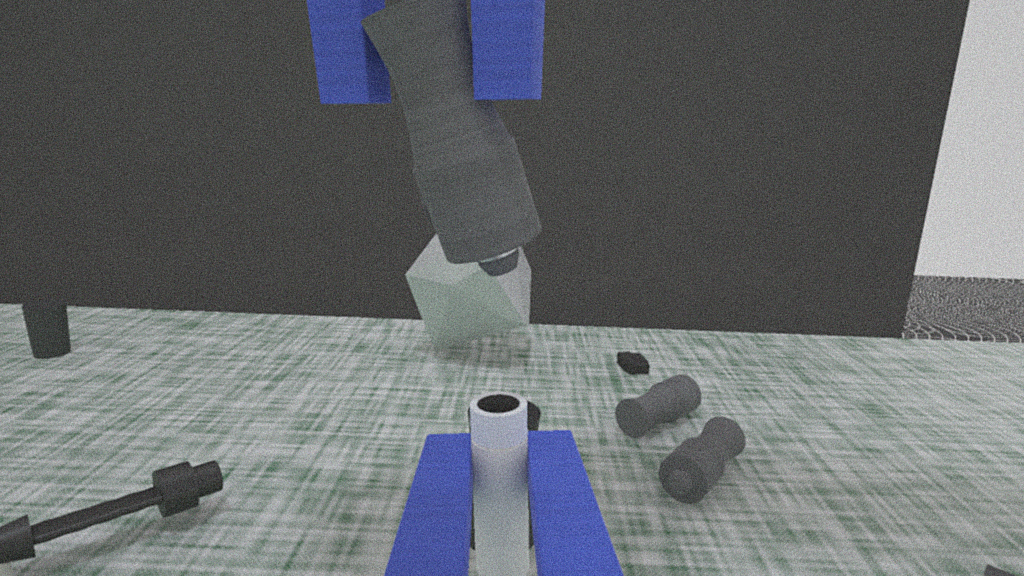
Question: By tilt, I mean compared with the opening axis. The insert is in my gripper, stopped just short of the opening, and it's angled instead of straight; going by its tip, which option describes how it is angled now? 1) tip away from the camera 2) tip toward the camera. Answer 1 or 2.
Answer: 1
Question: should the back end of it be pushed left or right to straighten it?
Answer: right
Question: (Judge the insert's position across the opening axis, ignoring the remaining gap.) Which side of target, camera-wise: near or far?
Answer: Far.
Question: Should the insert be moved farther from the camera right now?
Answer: No
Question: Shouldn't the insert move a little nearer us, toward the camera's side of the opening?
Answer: Yes
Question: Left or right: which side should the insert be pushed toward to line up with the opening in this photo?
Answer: left
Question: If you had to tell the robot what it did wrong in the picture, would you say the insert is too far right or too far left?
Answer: I'd say it's too far right.
